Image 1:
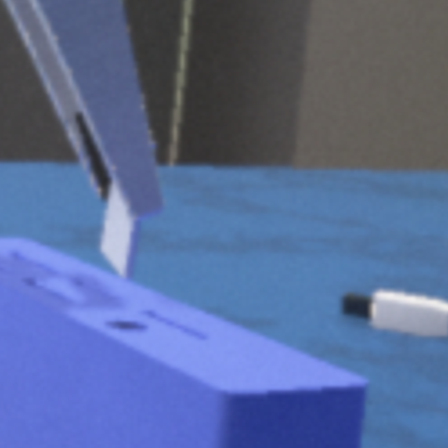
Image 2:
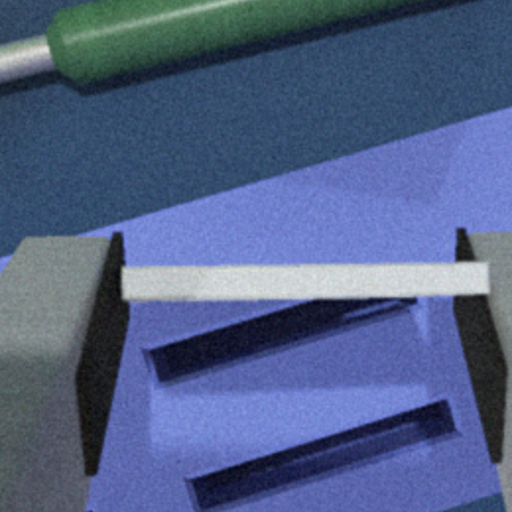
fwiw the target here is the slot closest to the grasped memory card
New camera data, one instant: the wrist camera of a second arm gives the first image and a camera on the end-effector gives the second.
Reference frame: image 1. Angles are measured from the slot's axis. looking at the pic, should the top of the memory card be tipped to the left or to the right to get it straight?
left
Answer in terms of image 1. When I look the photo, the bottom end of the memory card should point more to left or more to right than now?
right
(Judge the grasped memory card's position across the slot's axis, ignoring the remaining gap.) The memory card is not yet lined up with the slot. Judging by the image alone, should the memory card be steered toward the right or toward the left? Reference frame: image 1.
Toward the left
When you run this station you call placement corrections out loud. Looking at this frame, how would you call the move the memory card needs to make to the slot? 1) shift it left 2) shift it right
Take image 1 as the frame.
1
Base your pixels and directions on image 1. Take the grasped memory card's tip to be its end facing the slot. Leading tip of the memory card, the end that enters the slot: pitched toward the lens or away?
Away
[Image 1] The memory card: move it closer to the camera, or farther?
Closer
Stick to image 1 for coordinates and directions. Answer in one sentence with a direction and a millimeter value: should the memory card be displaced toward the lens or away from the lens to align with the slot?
It should be displaced 2.0 mm toward the lens.
